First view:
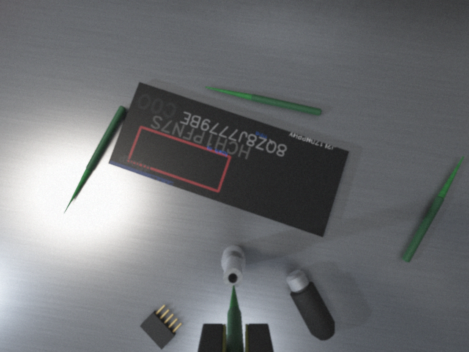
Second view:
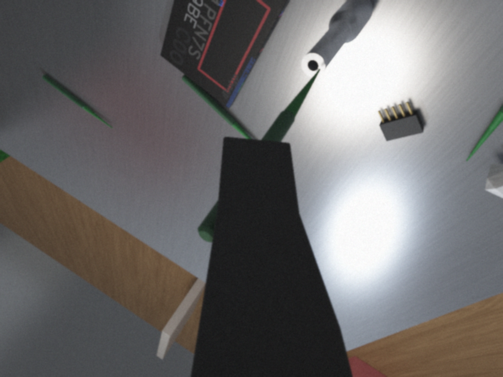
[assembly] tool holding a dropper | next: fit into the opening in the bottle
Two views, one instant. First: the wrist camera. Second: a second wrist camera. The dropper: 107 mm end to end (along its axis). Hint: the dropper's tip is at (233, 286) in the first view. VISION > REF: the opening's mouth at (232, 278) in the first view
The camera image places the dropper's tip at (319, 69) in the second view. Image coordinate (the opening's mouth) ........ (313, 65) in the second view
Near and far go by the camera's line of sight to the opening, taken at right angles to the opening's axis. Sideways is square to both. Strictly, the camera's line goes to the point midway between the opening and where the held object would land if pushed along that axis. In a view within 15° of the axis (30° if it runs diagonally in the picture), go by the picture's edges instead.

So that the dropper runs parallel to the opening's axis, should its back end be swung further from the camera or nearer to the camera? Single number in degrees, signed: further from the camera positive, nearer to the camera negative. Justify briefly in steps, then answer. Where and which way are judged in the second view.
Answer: Tip at (319, 69)
50 mm back along its center line: (281, 125)
If it were straight, that would be at (276, 125)
The difference has a component of 2.5 px nearer to the camera
At about 1.97 px/mm, that's 2.5 / 1.97 = 1.3 mm
Its back end leans asin(1.3 / 50) = 1° that way, so its tip points further from the camera
Answer: +1
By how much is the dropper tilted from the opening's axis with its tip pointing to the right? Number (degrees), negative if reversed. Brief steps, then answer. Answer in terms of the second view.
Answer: Tip at (319, 69)
50 mm back along its center line: (281, 125)
If it were straight, that would be at (276, 125)
The difference has a component of 4.1 px to the right
At about 2.6 px/mm, that's 4.1 / 2.6 = 1.6 mm
Its back end leans asin(1.6 / 50) = 2° that way, so its tip points to the left
Answer: -2
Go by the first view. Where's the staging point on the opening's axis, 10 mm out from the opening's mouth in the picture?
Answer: (232, 282)
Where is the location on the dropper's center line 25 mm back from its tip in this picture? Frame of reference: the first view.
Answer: (234, 300)
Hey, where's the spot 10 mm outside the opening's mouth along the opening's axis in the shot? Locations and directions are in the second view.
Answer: (305, 74)
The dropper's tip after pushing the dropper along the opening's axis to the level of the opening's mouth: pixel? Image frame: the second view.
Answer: (321, 67)
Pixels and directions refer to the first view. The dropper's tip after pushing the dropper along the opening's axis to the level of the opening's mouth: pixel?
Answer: (233, 285)
